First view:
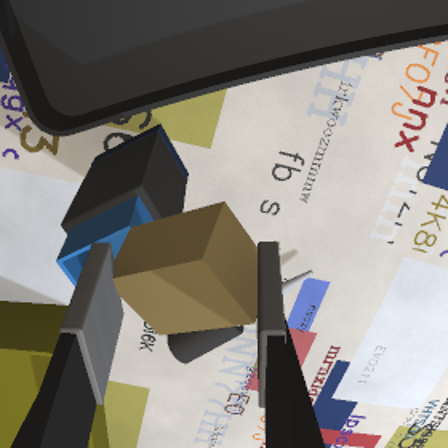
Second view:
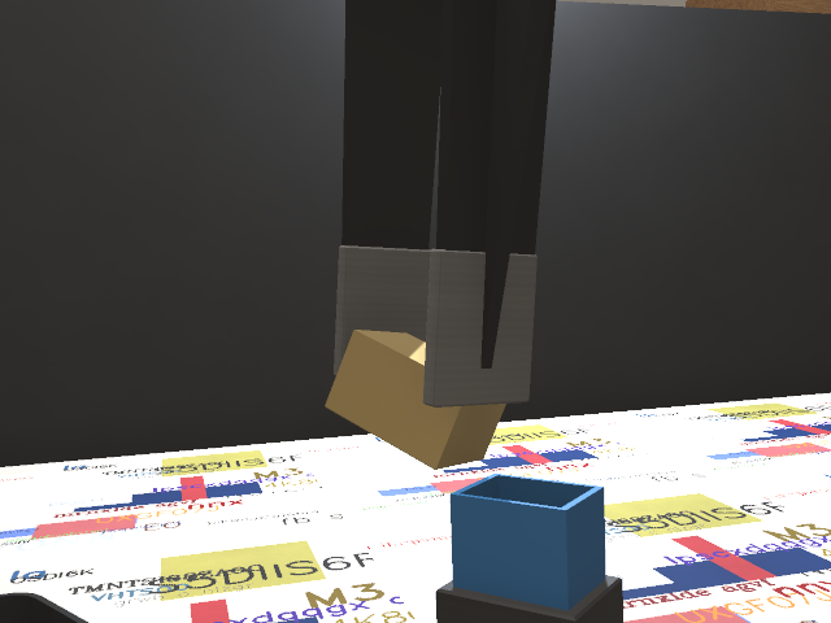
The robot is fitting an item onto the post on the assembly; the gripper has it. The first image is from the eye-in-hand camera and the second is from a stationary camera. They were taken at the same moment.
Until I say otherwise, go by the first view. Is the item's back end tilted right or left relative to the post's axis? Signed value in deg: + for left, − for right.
11.1
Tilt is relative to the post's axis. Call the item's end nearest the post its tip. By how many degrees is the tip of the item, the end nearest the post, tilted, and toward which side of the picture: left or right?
11.1° to the right
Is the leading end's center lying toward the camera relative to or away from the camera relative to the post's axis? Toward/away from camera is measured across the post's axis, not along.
toward
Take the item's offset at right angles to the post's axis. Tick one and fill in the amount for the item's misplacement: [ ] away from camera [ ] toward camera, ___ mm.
Toward camera, 21.3 mm
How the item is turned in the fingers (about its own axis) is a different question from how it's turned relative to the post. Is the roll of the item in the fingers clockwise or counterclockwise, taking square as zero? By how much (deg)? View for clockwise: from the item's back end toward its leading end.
counterclockwise, 29.9°
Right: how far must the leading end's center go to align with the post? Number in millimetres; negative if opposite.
-26.2
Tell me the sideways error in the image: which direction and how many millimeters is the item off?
Right, 26.2 mm
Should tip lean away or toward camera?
away
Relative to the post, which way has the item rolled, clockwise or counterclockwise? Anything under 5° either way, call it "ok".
ok
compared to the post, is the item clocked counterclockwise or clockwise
counterclockwise
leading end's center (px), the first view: (200,245)
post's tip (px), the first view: (108,269)
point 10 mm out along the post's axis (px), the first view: (103,286)
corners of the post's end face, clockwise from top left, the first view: (55,261), (129,225), (162,277), (90,308)
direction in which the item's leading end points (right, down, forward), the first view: [0.23, -0.76, 0.61]
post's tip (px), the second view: (527,490)
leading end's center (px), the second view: (405,434)
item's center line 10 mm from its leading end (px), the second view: (419,397)
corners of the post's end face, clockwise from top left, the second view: (449,493), (494,473), (604,486), (566,510)
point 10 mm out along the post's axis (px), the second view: (526,447)
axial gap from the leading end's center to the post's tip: 10.2 mm
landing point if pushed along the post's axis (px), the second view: (406,474)
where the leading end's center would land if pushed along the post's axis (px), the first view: (200,228)
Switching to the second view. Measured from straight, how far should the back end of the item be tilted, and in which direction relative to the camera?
4.0°, away from the camera
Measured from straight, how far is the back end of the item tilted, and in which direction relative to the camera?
4.0°, toward the camera
